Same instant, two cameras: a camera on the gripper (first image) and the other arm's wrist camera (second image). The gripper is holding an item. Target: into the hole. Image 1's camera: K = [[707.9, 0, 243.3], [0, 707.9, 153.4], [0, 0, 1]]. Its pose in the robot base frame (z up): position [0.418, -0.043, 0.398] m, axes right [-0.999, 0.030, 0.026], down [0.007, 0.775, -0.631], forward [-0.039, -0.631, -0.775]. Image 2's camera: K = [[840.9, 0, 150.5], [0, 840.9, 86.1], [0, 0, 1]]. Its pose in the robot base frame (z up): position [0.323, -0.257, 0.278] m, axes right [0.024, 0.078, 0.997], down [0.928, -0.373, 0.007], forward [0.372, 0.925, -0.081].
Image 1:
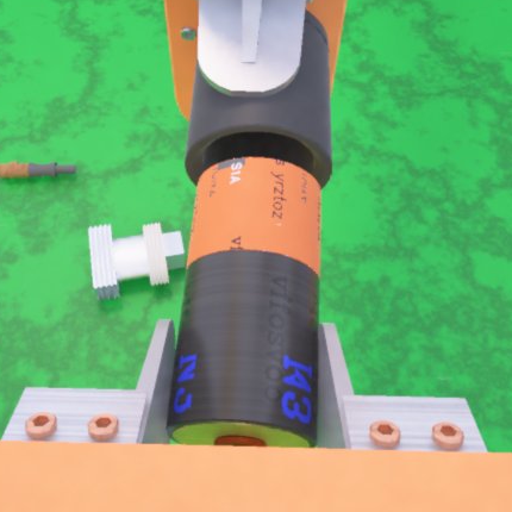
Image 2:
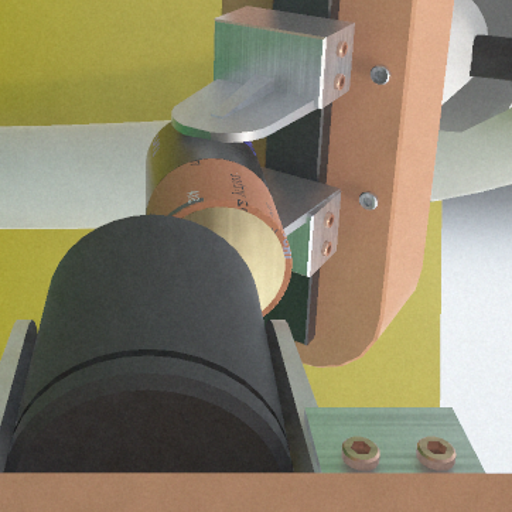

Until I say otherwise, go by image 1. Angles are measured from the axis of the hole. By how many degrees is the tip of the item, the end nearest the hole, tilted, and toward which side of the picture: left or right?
2° to the right
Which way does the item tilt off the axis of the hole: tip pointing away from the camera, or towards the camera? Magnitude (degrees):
towards, 1°
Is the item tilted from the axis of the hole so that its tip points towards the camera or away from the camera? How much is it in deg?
towards, 1°
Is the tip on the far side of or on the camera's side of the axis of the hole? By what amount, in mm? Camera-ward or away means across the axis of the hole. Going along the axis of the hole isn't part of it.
camera's side, 12 mm
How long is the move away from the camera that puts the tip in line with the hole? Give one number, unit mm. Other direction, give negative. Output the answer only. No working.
12
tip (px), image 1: (259, 190)
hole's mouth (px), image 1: (258, 170)
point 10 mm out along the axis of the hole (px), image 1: (256, 207)
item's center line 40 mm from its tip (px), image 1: (245, 382)
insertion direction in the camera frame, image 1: [0.05, -0.81, 0.58]
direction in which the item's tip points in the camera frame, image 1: [0.07, -0.82, 0.56]
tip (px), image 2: (219, 267)
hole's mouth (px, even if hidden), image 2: (152, 309)
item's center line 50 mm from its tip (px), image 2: (200, 164)
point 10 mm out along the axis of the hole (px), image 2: (153, 277)
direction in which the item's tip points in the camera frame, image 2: [0.01, 0.28, -0.96]
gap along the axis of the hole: 13 mm
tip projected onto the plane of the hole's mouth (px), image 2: (224, 308)
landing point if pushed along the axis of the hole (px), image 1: (261, 141)
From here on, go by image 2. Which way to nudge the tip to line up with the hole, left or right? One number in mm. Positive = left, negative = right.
12
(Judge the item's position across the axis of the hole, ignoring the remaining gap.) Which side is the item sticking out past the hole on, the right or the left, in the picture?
right
